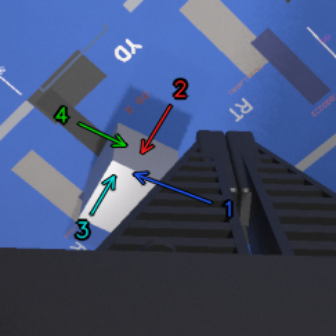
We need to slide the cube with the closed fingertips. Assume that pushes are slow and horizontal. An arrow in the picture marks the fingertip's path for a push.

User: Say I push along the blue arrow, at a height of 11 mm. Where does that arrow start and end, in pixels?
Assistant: From (211, 202) to (135, 174)

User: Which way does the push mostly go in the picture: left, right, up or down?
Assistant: left

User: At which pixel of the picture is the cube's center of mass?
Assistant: (131, 182)

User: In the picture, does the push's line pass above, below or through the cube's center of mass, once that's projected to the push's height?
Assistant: Through it

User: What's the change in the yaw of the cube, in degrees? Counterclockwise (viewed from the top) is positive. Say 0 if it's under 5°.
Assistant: 0
